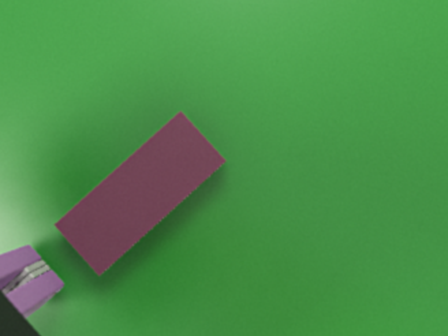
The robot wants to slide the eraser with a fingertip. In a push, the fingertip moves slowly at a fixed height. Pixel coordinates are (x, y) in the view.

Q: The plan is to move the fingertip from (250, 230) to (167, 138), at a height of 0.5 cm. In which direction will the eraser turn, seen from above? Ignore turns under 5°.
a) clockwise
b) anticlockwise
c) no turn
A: b
